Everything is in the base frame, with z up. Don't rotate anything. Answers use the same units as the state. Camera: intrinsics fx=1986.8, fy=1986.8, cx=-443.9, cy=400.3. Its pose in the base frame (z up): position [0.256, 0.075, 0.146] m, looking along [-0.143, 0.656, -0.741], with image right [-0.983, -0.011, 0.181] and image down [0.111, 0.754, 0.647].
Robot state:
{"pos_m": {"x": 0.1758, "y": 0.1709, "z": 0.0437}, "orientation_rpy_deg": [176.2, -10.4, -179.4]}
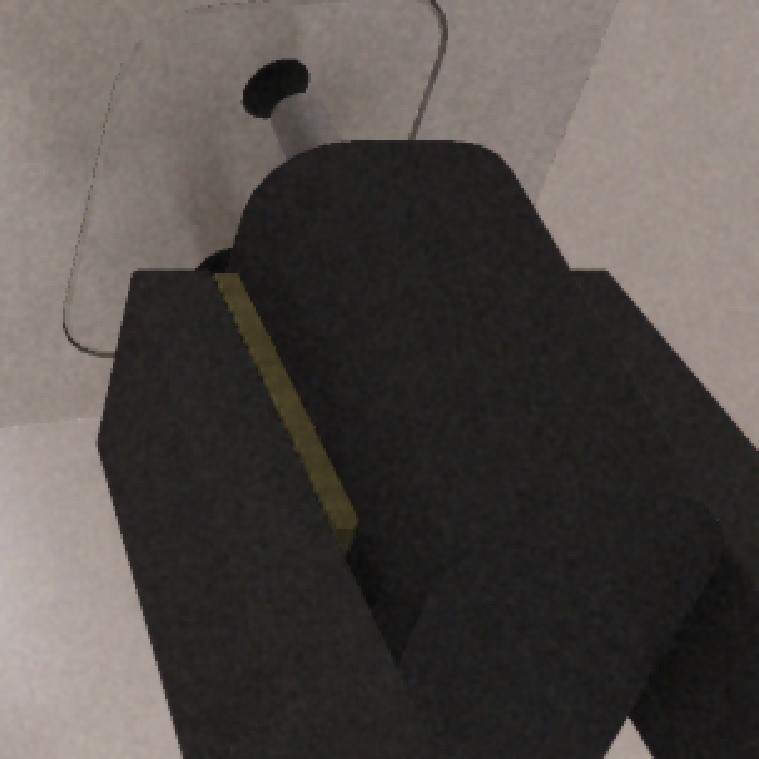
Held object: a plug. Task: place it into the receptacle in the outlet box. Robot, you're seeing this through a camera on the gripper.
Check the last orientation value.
[176.2, -10.4, -179.4]
